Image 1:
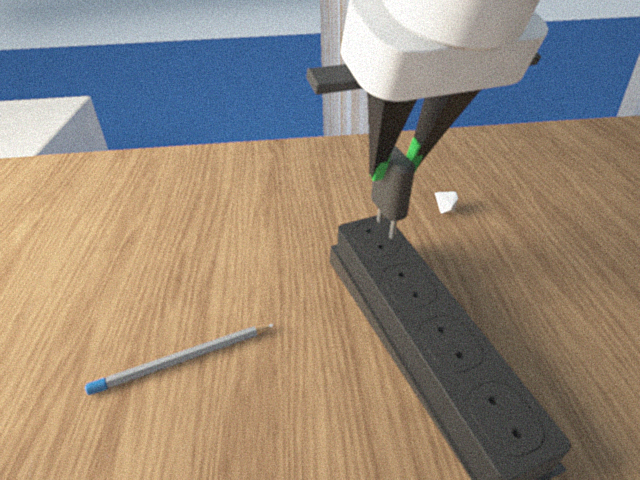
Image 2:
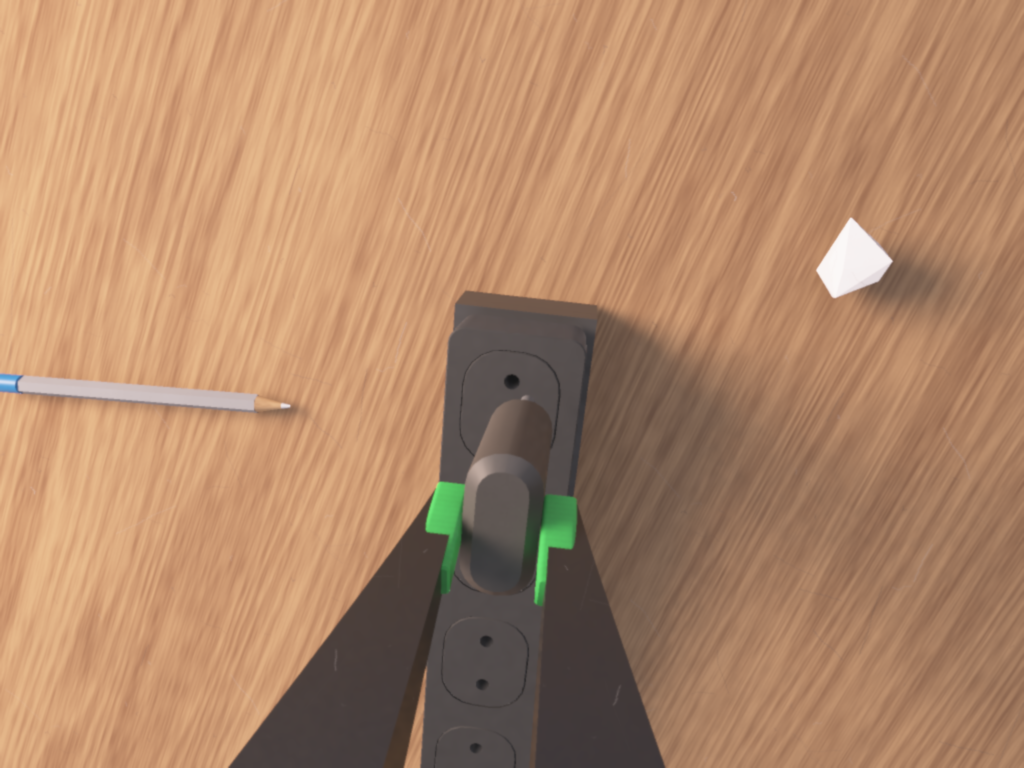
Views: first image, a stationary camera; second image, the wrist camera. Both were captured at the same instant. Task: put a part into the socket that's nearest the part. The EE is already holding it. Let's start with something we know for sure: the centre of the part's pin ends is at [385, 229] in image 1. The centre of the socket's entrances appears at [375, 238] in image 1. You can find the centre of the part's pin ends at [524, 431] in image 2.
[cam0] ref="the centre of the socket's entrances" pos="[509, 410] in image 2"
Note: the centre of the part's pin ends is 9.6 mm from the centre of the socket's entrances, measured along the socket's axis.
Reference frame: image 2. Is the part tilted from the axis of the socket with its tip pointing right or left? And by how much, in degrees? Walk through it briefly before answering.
Tip at [524, 431]
50 mm back along its center line: [505, 507]
If it were straight, that would be at [505, 507]
The difference has a component of 0.0 px right
At about 4.34 px/mm, that's 0.0 / 4.34 = 0.0 mm
Its rear end leans asin(0.0 / 50) = 0° that way
=> 0 degrees

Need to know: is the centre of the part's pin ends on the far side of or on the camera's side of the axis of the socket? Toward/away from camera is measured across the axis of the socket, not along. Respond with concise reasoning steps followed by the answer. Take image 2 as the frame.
Image 2: tip at [524, 431], socket at [509, 410]
Image 1: tip at [385, 229], socket at [375, 238]
Let g be the gap along the axis, d the offset away from image 2's camera, and s the offset to the right in image 2
s ≈ 6.5 mm
In image 2 it looks 4.4 mm out along the axis: 0.34 g + 0.94 d - 0.04 s = 4.4
In image 1 it looks 7.7 mm out along the axis: 0.75 g - 0.62 d + 0.24 s = 7.7
Solving: g = 9.5 mm, d = 1.5 mm
=> far side
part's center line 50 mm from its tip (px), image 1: [393, 171]
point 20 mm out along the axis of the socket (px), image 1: [377, 217]
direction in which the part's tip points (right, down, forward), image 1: [-0.01, 0.75, 0.66]
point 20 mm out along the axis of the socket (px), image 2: [501, 432]
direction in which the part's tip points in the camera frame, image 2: [0.10, -0.29, 0.95]
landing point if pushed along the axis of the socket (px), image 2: [527, 420]
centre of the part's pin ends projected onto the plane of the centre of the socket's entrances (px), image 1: [384, 239]
